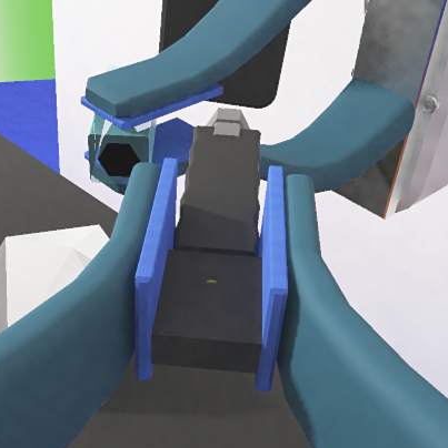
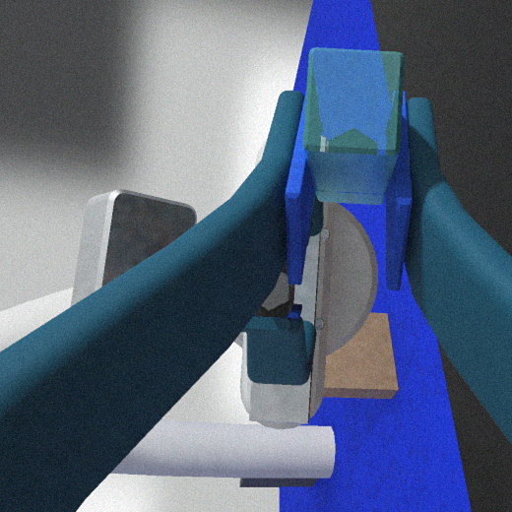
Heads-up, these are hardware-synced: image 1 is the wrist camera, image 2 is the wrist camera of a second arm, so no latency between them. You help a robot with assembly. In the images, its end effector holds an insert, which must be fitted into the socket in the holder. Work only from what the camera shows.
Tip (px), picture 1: (228, 126)
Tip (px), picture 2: (270, 288)
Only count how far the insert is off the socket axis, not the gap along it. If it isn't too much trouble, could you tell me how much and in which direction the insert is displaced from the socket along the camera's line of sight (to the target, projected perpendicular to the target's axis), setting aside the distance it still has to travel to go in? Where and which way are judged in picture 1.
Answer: 13.4 mm toward the camera
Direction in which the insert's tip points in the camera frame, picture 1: [0.10, -0.63, 0.77]
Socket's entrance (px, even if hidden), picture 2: (352, 167)
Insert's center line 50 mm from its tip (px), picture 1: (209, 316)
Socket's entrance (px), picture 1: (118, 160)
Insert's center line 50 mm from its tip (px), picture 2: (284, 282)
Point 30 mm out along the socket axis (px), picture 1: (99, 259)
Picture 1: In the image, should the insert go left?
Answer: Yes
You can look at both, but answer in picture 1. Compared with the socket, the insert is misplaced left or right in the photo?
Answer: Right
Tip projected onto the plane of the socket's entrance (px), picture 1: (227, 102)
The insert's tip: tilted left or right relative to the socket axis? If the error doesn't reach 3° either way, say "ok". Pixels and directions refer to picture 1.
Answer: Right
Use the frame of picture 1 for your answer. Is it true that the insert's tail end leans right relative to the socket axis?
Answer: No
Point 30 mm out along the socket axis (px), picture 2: (350, 201)
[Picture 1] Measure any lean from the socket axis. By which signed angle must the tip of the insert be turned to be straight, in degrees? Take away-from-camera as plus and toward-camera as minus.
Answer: -3°
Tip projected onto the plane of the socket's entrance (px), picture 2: (262, 287)
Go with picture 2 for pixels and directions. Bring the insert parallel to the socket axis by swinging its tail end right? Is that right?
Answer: Yes
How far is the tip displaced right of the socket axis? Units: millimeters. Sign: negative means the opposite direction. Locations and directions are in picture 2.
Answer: -13.5
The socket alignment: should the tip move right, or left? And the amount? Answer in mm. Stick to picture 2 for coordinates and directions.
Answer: Right, 13.5 mm
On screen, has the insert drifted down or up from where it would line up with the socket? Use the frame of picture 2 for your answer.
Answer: Down
